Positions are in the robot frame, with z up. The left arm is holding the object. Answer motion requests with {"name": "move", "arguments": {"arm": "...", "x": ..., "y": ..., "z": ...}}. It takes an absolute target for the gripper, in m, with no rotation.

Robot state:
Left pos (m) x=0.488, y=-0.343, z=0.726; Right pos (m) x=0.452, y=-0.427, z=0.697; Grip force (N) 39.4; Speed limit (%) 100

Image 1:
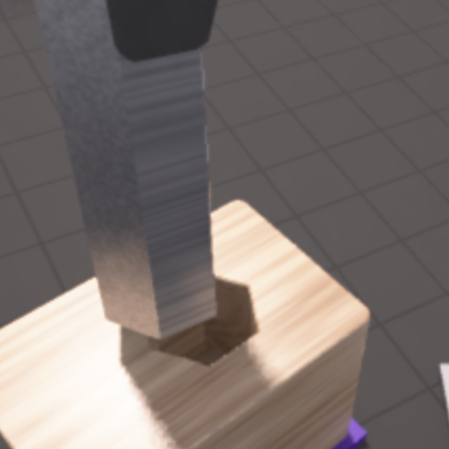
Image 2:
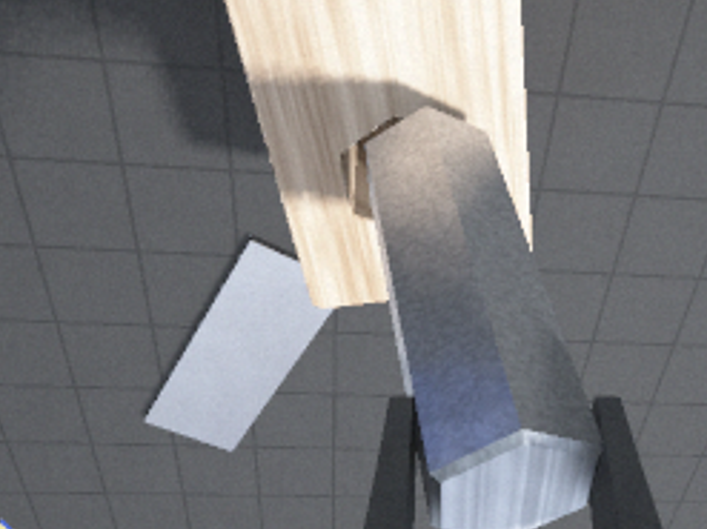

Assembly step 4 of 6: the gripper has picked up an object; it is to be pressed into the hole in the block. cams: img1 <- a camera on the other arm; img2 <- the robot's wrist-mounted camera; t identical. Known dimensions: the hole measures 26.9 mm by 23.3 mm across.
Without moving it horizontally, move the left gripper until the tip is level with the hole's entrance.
{"name": "move", "arguments": {"arm": "left", "x": 0.488, "y": -0.343, "z": 0.721}}
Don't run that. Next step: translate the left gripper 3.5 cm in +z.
{"name": "move", "arguments": {"arm": "left", "x": 0.488, "y": -0.343, "z": 0.761}}
